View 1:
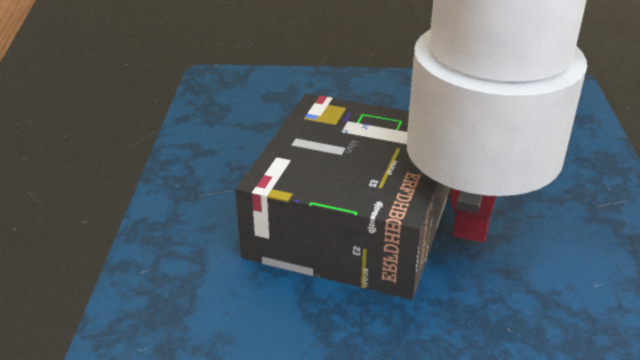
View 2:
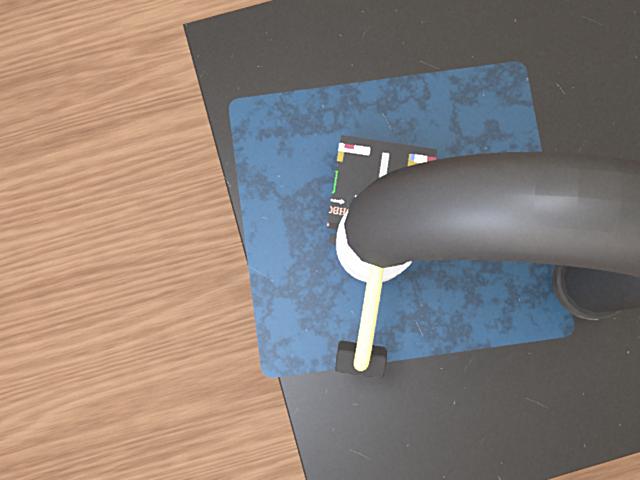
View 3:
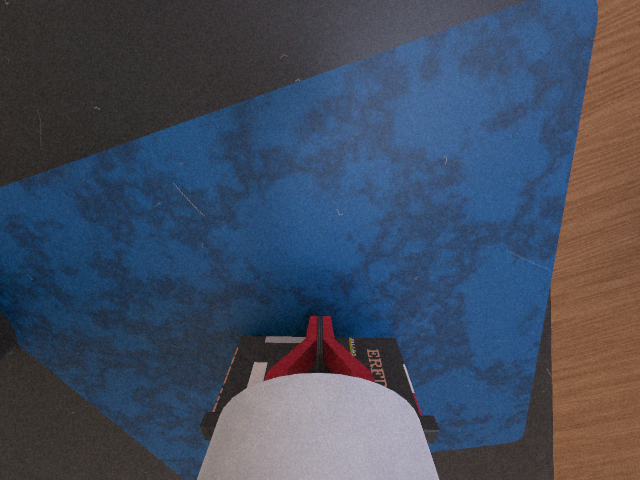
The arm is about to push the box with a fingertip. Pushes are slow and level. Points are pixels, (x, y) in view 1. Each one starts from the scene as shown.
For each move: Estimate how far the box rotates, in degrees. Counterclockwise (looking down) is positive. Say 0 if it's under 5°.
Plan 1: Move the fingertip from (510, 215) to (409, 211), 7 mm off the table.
0
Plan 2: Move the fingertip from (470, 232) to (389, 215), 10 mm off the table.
0
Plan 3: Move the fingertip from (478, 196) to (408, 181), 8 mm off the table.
12
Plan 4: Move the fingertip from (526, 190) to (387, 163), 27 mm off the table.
15
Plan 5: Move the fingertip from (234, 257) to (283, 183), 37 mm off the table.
-18
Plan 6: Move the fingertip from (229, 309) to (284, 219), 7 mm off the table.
-27
